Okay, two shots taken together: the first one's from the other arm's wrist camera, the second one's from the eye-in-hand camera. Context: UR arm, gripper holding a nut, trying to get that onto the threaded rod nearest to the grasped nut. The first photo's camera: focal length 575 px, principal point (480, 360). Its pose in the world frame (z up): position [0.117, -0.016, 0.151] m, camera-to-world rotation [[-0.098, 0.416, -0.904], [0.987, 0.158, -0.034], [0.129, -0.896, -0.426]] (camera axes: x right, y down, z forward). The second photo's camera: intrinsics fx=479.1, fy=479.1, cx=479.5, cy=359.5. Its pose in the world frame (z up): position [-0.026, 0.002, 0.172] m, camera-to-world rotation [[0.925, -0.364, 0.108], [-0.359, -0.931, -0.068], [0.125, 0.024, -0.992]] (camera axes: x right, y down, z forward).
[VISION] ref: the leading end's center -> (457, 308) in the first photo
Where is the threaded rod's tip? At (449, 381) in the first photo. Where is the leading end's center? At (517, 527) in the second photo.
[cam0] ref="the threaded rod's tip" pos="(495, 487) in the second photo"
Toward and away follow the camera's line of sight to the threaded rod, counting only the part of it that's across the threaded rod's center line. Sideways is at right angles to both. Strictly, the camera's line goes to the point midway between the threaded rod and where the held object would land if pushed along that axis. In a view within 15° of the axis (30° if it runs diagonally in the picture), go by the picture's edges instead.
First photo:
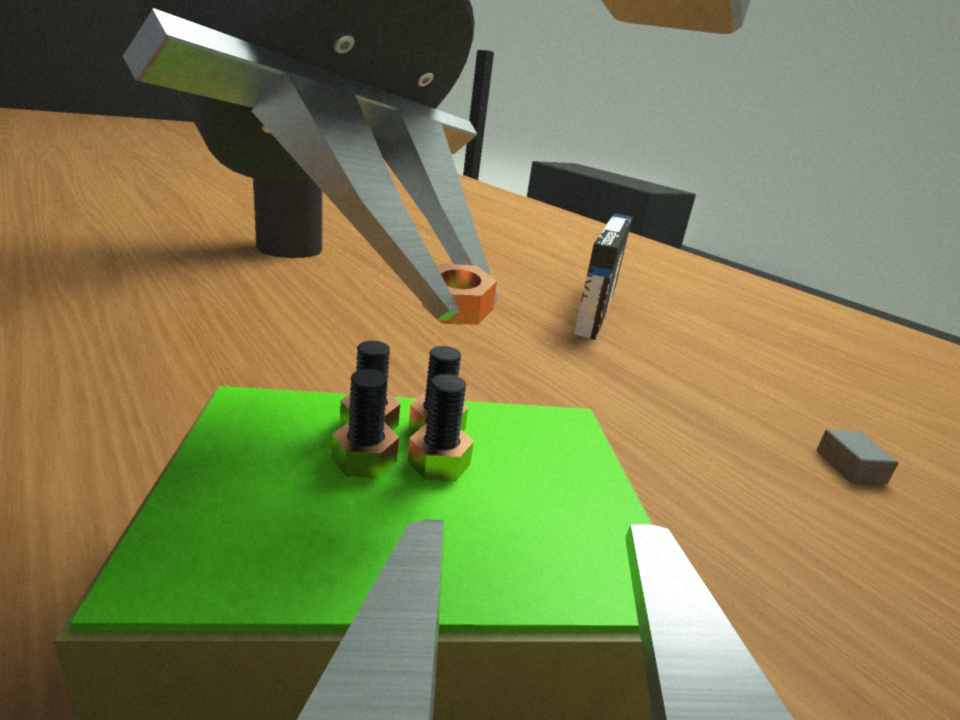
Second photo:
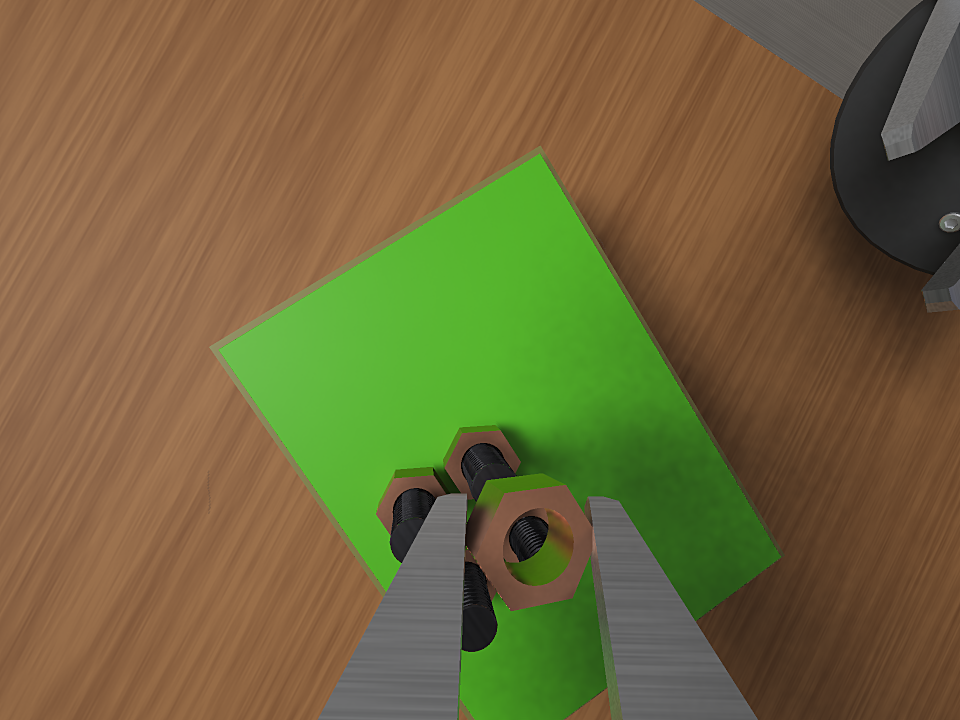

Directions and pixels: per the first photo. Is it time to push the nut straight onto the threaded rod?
Not yet. Tilt the nut's back end 10 deg away from the camera, pivoting on its leading end. Then guide it straight on.
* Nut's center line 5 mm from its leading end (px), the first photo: (459, 291)
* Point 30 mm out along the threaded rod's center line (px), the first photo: (461, 277)
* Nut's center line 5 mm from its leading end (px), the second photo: (529, 538)
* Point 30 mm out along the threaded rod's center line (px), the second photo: (529, 550)
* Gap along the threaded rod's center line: 21.5 mm
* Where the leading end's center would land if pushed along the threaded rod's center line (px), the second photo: (495, 487)
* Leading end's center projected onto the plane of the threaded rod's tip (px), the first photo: (448, 381)
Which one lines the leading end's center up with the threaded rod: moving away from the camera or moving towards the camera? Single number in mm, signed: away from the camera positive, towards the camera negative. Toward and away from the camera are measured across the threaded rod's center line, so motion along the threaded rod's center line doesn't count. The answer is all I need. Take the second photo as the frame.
0.0
